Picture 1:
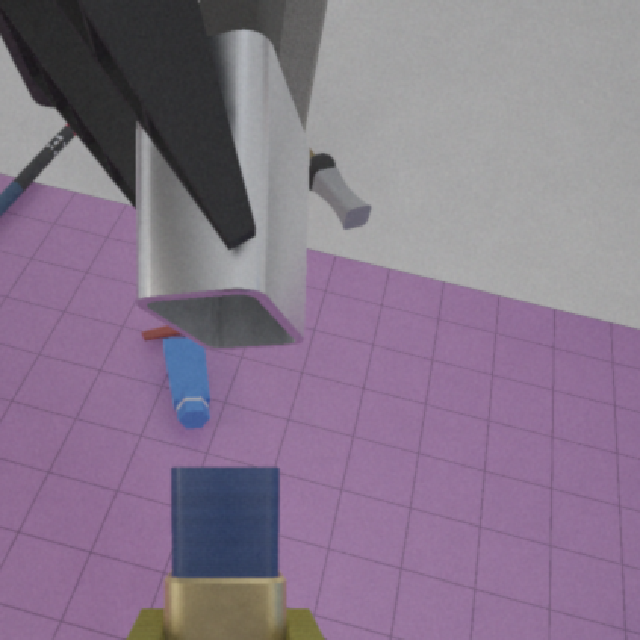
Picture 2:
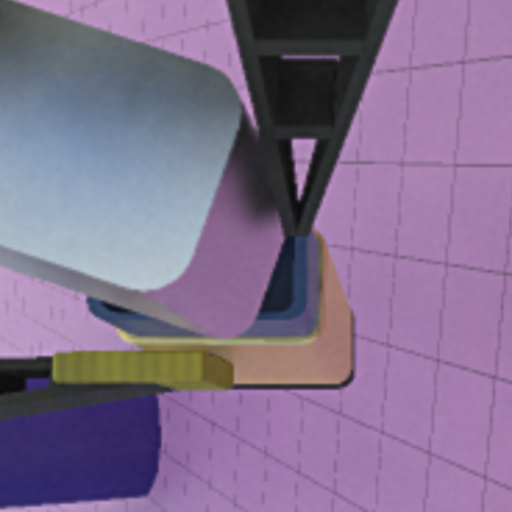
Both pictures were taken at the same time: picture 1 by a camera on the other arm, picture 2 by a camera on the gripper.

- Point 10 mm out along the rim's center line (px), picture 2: (182, 244)
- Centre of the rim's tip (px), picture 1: (225, 470)
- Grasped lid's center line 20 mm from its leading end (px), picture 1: (230, 202)
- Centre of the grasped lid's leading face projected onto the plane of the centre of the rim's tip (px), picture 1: (228, 470)
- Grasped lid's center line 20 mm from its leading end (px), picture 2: (79, 173)
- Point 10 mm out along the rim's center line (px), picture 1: (225, 413)
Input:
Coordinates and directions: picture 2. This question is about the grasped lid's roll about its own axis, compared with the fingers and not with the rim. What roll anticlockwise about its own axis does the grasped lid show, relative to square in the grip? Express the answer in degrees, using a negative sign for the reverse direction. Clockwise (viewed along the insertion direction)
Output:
-19
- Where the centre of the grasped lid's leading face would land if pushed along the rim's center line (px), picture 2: (182, 264)
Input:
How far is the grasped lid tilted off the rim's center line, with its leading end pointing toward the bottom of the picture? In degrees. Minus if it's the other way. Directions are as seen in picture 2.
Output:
-1
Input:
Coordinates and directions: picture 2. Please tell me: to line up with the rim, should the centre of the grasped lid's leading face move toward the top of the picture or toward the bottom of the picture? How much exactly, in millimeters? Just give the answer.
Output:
Up, 0.5 mm
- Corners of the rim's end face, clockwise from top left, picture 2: (89, 202), (307, 203), (306, 319), (86, 319)
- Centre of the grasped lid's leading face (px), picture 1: (228, 325)
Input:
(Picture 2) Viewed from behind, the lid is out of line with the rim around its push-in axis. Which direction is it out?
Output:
Clockwise
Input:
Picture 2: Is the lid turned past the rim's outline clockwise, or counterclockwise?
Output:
clockwise
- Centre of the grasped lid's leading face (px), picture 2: (136, 220)
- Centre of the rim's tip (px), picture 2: (197, 260)
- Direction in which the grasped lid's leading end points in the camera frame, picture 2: [0.00, 0.07, 1.00]
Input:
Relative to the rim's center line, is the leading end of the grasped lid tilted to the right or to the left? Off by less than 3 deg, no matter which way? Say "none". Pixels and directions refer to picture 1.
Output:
none
